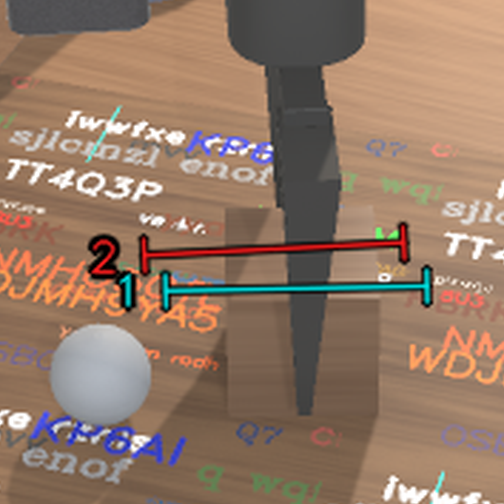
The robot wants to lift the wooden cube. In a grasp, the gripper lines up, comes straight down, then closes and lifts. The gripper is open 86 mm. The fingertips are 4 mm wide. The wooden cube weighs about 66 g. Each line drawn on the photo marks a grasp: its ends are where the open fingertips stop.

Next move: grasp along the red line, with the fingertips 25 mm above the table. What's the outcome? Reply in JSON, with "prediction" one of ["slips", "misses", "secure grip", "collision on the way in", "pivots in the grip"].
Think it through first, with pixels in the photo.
Open fingertips: [144, 255] and [403, 242]
Way in: clear.
Between the pads: nothing. They close 5 mm to the side of it.
Answer: {"prediction": "misses"}
